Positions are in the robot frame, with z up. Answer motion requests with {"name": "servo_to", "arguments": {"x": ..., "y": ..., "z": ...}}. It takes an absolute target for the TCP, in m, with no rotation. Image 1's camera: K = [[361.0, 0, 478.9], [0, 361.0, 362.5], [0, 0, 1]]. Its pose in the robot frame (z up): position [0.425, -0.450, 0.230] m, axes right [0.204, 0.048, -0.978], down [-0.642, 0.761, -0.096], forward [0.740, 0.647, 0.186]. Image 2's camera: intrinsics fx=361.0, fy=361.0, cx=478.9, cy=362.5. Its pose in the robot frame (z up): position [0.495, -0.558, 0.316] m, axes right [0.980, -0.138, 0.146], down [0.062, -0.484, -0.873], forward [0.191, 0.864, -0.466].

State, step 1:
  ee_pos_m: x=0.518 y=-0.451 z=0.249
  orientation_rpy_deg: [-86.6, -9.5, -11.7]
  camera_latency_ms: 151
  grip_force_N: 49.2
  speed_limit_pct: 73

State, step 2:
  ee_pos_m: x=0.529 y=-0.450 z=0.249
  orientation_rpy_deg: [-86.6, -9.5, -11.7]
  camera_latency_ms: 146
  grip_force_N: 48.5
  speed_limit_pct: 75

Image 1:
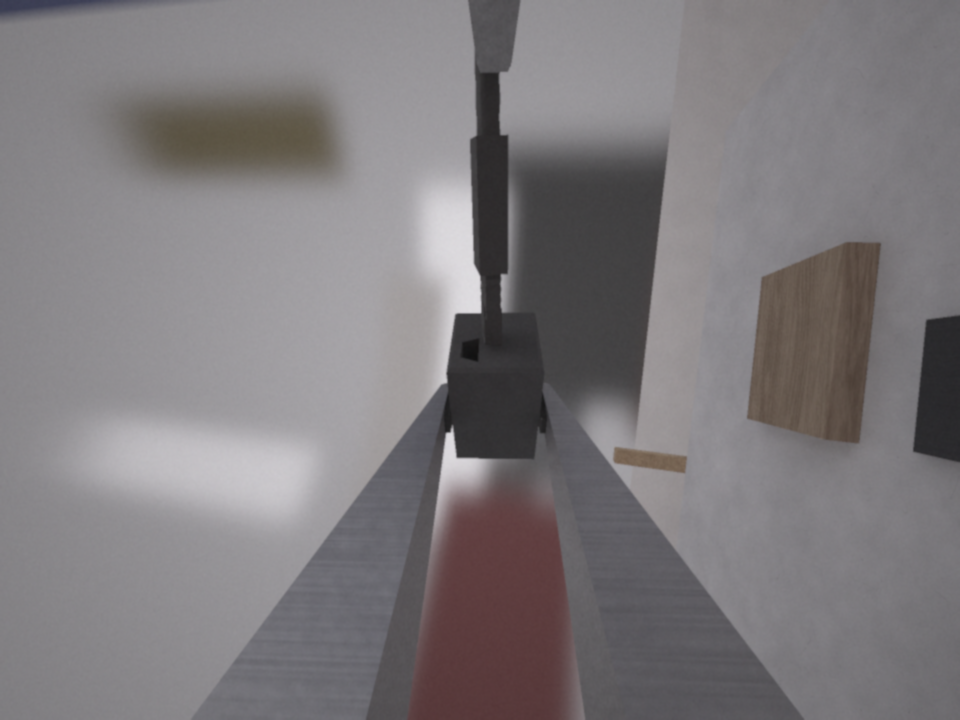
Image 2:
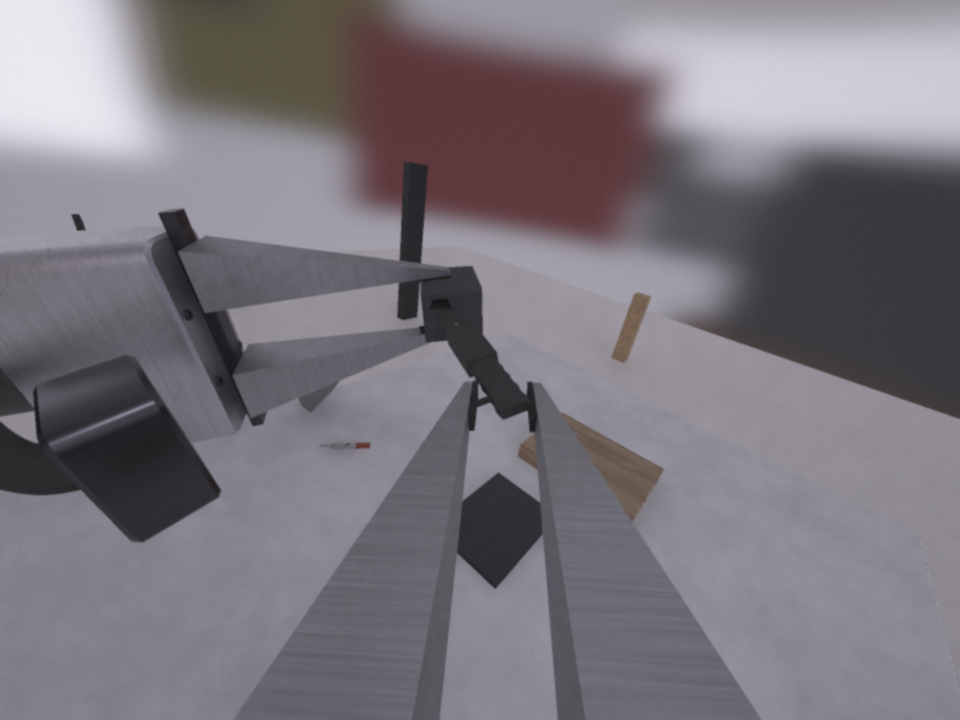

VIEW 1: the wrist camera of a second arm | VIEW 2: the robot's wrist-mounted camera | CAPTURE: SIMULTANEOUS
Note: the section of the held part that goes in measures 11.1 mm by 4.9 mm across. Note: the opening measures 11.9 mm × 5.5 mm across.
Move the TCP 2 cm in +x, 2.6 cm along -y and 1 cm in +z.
{"name": "servo_to", "arguments": {"x": 0.549, "y": -0.476, "z": 0.259}}
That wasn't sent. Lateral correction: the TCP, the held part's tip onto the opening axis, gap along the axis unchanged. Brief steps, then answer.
Now at x=0.529 y=-0.450 z=0.249
Move by x=-0.005 y=0.000 z=0.006
x: 0.529 - 0.005 = 0.524
y: -0.450 + 0.000 = -0.450
z: 0.249 + 0.006 = 0.255
Answer: {"name": "servo_to", "arguments": {"x": 0.524, "y": -0.450, "z": 0.255}}
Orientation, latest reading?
[-86.6, -9.5, -11.7]
